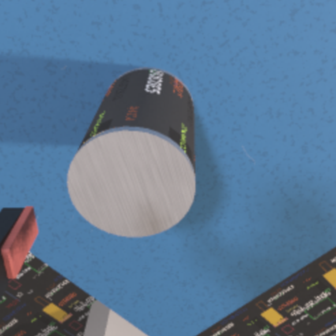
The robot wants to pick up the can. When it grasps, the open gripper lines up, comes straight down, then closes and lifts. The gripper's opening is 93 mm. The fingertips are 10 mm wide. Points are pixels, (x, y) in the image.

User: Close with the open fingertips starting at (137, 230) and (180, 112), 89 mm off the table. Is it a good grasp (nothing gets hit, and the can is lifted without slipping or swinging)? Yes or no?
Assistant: Yes
